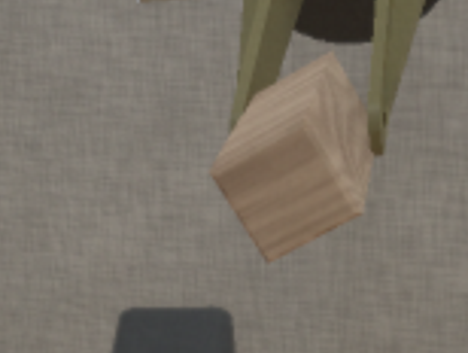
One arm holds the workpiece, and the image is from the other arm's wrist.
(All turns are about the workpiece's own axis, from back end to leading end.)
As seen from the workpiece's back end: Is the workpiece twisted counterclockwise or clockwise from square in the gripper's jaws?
Clockwise
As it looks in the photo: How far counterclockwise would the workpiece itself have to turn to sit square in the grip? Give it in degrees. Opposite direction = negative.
-25.3
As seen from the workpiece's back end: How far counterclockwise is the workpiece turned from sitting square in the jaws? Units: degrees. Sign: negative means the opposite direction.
-25.3
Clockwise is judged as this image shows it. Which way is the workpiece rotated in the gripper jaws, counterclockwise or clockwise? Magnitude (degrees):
Counterclockwise, 25.3°
